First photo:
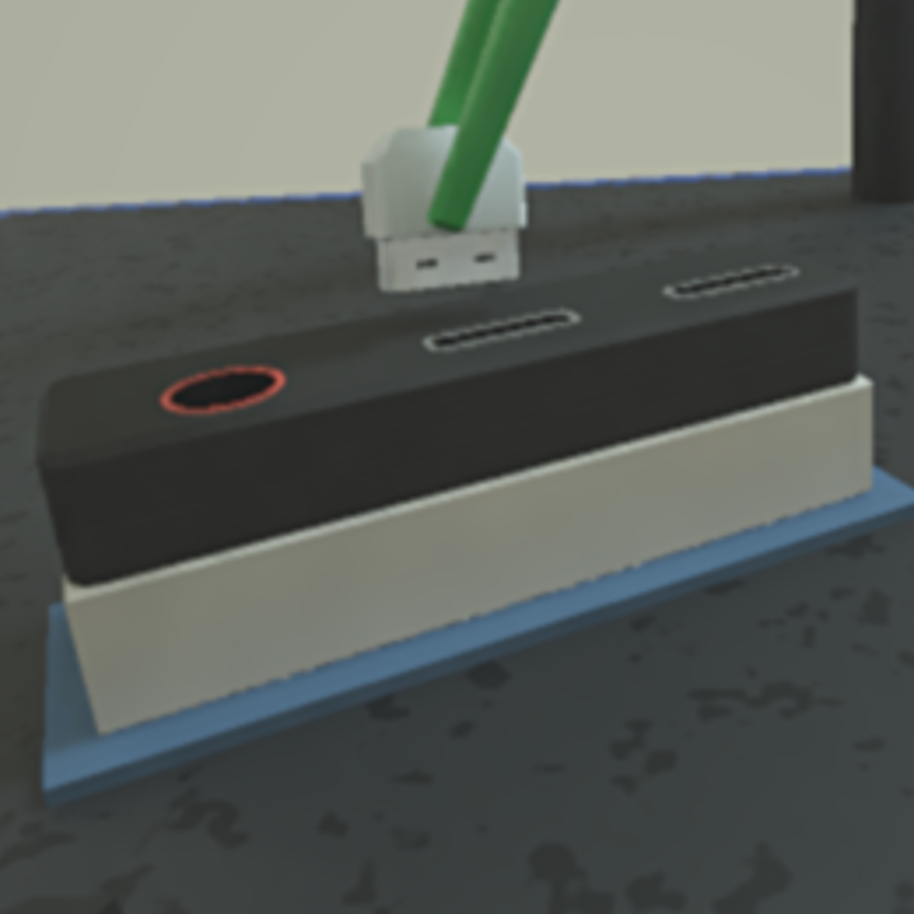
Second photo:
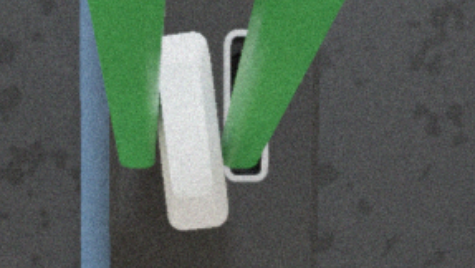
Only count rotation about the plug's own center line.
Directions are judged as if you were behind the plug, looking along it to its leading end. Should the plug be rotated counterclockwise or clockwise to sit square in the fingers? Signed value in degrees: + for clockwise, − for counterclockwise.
+6.8
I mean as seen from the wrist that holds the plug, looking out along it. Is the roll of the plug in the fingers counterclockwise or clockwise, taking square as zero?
Counterclockwise
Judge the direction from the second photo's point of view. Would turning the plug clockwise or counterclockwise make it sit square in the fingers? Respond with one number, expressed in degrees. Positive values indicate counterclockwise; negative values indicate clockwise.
-6.8
